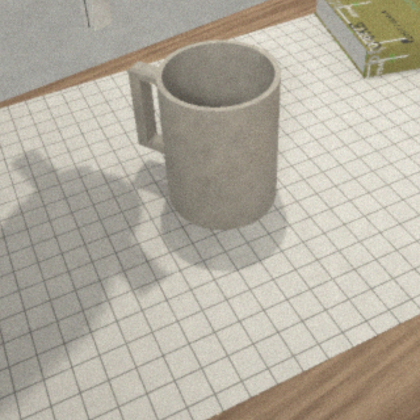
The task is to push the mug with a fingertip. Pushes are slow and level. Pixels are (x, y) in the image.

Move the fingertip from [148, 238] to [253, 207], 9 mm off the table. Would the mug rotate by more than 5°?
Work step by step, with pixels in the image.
In the image, it goes mostly right.
The center of mass is at [212, 139]. Projected to the push's height, it's at [213, 176].
The push's line passes below the center of mass.
Pushing right, below the center of mass, turns it counterclockwise.
Answer: Yes
